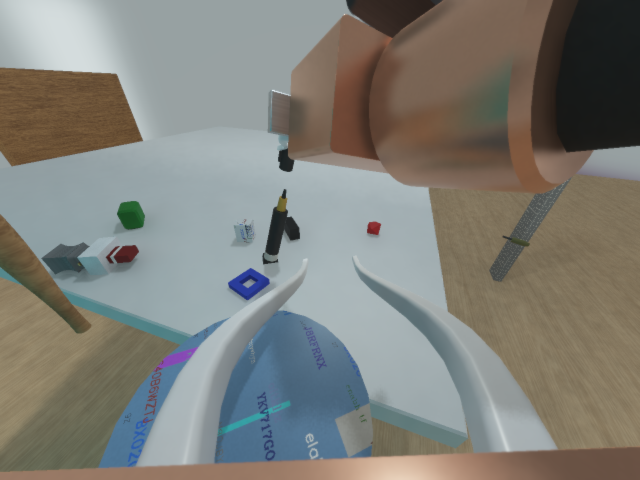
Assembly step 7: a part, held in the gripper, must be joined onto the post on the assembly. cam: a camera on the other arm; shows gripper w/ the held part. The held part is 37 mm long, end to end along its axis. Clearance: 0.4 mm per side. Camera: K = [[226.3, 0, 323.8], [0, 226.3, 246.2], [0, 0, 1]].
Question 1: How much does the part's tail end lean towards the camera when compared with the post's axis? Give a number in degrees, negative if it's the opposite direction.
10.6

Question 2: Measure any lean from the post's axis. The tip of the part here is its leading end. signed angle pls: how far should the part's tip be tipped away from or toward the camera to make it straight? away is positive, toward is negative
-10.6°

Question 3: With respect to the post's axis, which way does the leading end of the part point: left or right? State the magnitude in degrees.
right, 0.7°

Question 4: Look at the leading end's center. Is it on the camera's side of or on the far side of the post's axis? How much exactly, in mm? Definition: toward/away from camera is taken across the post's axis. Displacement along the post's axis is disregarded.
Can't tell exactly from this view: somewhere between 19.0 mm to the camera's side and 3.0 mm to the camera's side. I'd look again from closer, or from another side.

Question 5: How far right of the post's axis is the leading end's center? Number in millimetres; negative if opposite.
-4.4

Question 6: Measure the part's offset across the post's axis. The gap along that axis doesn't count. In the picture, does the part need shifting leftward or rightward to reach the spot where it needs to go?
It needs shifting rightward.

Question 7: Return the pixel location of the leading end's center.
[285, 168]

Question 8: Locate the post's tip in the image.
[285, 189]

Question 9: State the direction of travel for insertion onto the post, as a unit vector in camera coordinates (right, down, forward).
[-0.29, 0.82, 0.50]

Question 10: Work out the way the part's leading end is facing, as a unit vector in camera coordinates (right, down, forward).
[-0.29, 0.71, 0.65]

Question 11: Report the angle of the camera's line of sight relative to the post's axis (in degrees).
71.0°

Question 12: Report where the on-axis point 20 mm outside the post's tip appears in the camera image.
[288, 173]

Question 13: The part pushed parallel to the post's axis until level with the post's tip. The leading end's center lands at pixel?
[281, 190]
